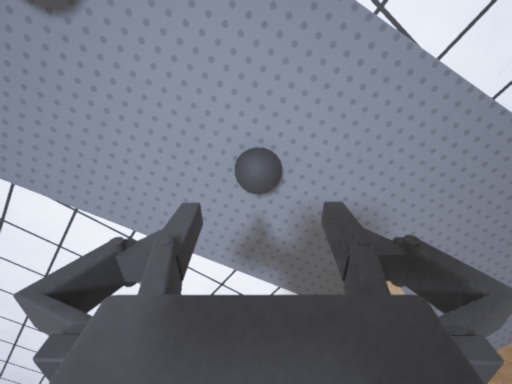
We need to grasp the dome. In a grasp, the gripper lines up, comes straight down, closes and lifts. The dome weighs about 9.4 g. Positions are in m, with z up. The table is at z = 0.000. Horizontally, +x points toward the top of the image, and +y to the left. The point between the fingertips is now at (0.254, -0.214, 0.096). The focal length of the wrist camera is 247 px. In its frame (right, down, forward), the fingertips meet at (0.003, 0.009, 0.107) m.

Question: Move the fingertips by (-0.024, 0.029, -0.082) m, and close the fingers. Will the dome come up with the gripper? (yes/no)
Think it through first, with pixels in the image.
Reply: Open fingertips: (189, 181) and (257, 180)
Their height above the table: 0.014 m
Way in: a finger hits the dome at (259, 182).
Answer: no

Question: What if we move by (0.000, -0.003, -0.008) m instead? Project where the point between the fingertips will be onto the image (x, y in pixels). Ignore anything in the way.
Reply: (267, 204)

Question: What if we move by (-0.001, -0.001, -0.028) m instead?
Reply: (264, 186)
